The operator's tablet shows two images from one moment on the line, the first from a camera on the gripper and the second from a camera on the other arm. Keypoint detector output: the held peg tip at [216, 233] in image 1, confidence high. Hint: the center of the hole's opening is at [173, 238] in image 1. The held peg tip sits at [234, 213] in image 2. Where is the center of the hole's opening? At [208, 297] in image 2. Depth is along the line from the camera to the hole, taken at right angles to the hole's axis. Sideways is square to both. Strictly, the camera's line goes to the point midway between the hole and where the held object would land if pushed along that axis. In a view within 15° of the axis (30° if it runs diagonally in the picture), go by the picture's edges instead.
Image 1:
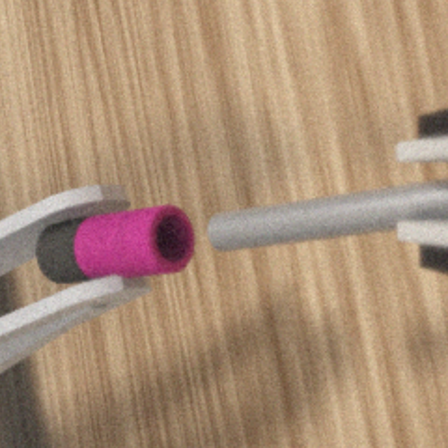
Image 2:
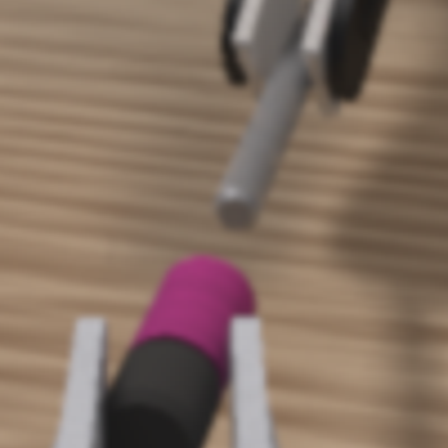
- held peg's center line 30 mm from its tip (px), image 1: [421, 204]
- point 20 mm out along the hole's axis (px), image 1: [288, 224]
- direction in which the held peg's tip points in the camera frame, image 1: [-0.82, 0.15, 0.55]
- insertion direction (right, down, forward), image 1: [-0.82, 0.14, 0.55]
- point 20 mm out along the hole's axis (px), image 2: [250, 202]
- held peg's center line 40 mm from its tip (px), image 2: [299, 61]
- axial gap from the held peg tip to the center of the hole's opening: 11 mm
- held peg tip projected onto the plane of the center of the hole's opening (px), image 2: [210, 267]
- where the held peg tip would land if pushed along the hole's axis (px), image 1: [155, 240]
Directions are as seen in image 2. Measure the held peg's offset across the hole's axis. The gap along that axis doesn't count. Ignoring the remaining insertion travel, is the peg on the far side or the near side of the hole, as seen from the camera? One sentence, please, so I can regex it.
It is on the near side.
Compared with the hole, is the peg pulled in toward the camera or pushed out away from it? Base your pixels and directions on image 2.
Pulled in
